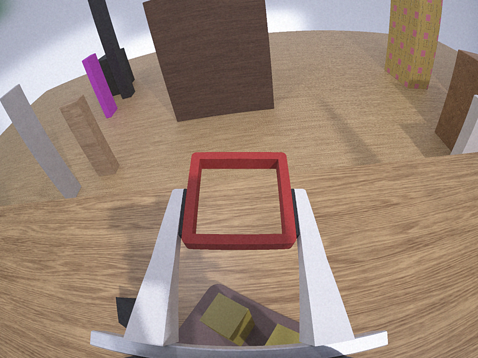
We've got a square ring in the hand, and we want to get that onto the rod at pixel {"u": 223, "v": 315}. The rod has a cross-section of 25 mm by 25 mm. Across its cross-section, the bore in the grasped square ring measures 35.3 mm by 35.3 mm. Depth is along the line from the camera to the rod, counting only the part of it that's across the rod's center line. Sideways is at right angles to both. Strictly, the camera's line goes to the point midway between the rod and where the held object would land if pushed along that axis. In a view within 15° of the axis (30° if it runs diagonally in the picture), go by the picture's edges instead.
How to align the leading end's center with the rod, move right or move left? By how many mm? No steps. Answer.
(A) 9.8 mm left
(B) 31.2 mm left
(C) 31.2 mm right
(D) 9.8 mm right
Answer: B
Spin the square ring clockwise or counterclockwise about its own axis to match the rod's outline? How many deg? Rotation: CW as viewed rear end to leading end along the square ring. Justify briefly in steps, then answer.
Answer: Across its leading end, its midline runs from [189, 201] to [288, 201]
Matched to the rod, that would run from [198, 180] to [283, 225]
So it's rolled about 31° counterclockwise
=> clockwise, 31 degrees
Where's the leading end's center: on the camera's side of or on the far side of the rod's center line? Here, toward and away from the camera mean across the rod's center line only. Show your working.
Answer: Leading end at [239, 202], rod at [223, 315]
Gap along the axis ≈ 87.8 mm
Pushed straight on, it lands at [255, 277]
Its miss has a component of 22.5 px away from the camera
Scale that way ≈ 1.3 px/mm
Offset = 22.5 / 1.3 = 17.3 mm
=> far side
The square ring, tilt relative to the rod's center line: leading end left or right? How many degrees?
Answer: left, 2 degrees
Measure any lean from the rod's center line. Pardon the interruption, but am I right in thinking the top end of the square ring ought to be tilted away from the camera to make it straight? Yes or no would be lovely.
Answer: Yes
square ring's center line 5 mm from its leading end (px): [239, 196]
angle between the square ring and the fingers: 90 degrees
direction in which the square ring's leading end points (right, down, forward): [0.00, 0.55, 0.84]
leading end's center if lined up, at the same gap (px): [181, 262]
